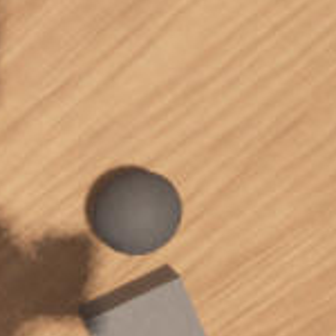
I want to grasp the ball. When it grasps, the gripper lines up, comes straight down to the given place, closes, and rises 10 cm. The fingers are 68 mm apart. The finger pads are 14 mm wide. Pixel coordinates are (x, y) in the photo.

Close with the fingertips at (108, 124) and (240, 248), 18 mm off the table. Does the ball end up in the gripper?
No
